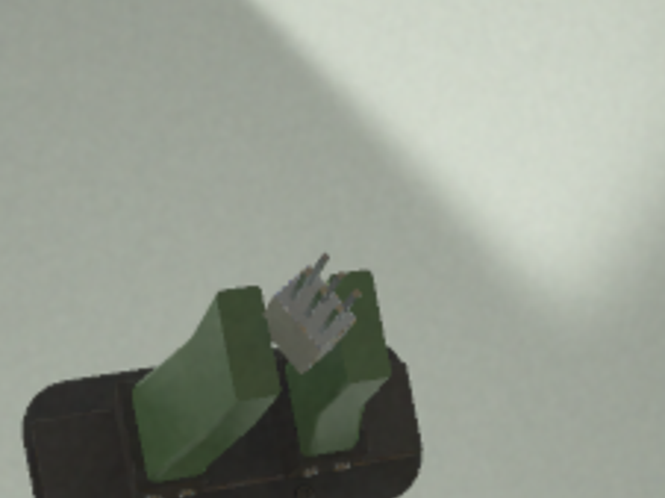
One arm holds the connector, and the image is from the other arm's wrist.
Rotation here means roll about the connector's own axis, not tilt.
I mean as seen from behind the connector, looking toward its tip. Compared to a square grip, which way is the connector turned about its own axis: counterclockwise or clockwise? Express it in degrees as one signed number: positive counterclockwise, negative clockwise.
-31
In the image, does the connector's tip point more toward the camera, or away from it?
toward
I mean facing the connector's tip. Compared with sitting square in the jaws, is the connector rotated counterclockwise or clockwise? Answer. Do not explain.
counterclockwise
